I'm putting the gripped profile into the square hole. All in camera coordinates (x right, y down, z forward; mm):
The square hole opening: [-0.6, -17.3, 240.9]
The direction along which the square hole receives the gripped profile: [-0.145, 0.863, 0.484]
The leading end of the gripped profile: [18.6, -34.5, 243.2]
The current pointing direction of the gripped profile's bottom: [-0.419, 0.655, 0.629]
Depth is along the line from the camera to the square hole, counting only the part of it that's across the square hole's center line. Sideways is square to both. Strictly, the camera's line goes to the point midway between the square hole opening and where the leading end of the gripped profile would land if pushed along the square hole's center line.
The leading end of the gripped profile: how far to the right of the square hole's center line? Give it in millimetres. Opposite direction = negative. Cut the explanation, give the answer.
16

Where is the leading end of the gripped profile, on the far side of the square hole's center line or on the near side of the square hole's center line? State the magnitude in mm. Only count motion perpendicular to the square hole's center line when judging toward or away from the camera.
Far side, 12 mm

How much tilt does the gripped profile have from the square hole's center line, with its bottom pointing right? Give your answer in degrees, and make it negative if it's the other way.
-18

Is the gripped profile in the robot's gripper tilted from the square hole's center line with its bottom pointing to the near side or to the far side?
Far side
